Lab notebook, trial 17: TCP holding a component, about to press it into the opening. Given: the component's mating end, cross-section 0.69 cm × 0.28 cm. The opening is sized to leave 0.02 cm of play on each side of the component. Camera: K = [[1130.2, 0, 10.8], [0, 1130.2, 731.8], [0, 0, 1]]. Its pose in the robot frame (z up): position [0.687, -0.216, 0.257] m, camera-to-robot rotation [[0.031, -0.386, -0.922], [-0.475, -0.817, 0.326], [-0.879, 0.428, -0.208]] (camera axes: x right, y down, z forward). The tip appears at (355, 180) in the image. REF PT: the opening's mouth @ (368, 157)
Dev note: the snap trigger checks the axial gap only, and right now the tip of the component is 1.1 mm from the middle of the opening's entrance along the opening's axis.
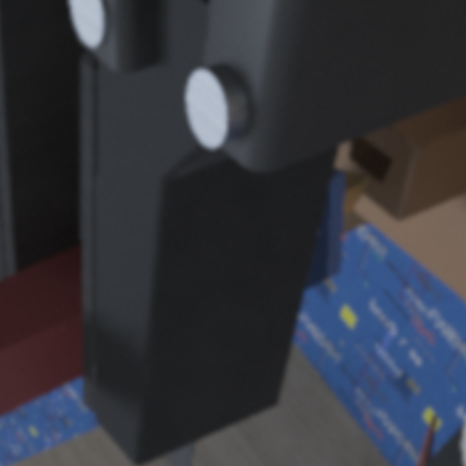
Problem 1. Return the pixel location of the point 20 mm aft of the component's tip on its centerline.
(211, 247)
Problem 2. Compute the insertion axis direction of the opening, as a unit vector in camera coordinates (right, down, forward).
[0.88, -0.43, 0.21]
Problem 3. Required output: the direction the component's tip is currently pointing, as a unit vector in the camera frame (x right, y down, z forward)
[0.85, -0.48, 0.23]
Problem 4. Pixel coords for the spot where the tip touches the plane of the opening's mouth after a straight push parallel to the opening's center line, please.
(363, 177)
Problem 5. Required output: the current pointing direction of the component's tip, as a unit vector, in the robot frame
[0.00, 0.06, -1.00]
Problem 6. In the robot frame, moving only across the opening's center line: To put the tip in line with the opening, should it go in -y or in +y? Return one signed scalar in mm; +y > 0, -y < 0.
0
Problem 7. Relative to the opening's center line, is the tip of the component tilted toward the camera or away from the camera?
Away
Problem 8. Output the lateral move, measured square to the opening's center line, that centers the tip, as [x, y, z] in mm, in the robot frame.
[2.3, 0.4, 0.0]
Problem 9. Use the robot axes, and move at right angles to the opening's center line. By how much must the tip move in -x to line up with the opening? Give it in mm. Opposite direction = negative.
-2
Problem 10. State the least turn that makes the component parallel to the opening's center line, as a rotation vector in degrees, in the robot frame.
[-4, 0, 0]
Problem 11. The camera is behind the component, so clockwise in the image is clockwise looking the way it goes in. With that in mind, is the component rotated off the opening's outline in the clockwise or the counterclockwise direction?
It's rotated off in the counterclockwise direction.
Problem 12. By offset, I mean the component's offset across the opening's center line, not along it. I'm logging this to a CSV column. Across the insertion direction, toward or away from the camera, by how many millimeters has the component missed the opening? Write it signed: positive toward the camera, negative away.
-2
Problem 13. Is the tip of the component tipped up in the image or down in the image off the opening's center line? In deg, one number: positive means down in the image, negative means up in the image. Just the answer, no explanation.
-2.7
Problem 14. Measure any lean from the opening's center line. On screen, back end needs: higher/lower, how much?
Higher, 2.7°
